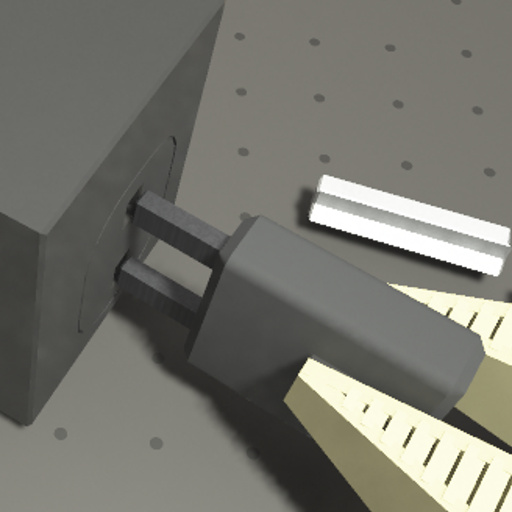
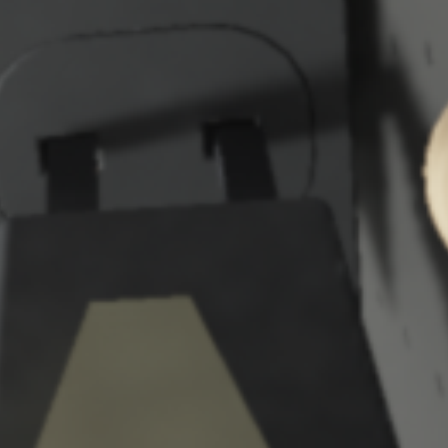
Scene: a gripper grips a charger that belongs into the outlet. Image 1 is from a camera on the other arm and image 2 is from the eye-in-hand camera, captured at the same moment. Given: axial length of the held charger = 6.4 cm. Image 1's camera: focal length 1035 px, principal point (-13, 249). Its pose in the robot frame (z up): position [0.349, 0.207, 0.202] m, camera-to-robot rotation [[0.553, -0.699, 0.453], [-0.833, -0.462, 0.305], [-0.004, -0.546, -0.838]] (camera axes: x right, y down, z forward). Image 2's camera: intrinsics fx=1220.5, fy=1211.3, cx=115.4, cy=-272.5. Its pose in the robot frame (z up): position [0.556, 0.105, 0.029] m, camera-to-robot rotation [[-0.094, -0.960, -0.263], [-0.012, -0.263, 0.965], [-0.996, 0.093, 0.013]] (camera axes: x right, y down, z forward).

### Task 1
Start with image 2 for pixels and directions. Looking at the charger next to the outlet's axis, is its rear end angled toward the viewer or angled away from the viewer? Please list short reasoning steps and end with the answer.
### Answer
If it were straight, the charger would be seen about 34° from end-on
It's seen about 37° from end-on
Its rear end leans 37 - 34 = 3° away from the viewer, so its tip points toward the viewer
So: away
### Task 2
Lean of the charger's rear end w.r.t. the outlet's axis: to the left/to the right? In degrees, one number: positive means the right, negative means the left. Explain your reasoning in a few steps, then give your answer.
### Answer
Tip at (156, 142)
20 mm back along its center line: (166, 249)
If it were straight, that would be at (163, 243)
The difference has a component of 2.0 px to the right
At about 8.54 px/mm, that's 2.0 / 8.54 = 0.2 mm
Its rear end leans asin(0.2 / 20) = 1° that way, so its tip points to the left
So: 1
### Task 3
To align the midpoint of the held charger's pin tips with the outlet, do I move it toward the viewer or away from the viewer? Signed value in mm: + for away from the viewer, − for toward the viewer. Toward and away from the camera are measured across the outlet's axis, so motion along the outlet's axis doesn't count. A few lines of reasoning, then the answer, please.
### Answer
Image 2: tip at (156, 142), outlet at (150, 146)
Image 1: tip at (129, 238), outlet at (126, 238)
Let g be the gap along the axis, d the offset away from image 2's camera, and s the offset to the right in image 2
s ≈ 0.7 mm
In image 2 it looks -0.5 mm out along the axis: 0.56 g + 0.83 d = -0.5
In image 1 it looks 0.6 mm out along the axis: 0.98 g - 0.11 d + 0.16 s = 0.6
Solving: g = 0.4 mm, d = -0.9 mm
So: 0.9
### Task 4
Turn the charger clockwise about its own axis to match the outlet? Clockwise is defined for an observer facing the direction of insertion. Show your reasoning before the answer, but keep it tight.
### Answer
Across its tip, its midline runs from (49, 149) to (262, 135)
Matched to the outlet, that would run from (50, 152) to (262, 132)
So it's rolled about 2° clockwise
So: no
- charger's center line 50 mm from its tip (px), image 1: (361, 374)
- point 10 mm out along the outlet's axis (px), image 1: (171, 262)
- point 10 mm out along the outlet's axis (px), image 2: (154, 193)
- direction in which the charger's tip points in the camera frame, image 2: [-0.03, -0.31, 0.95]
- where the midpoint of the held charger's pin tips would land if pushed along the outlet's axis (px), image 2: (156, 140)
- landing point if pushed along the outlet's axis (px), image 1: (128, 238)
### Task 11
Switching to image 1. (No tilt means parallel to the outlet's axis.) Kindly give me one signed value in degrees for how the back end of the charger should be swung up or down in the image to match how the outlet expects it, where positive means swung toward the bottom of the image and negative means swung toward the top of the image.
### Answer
-3°
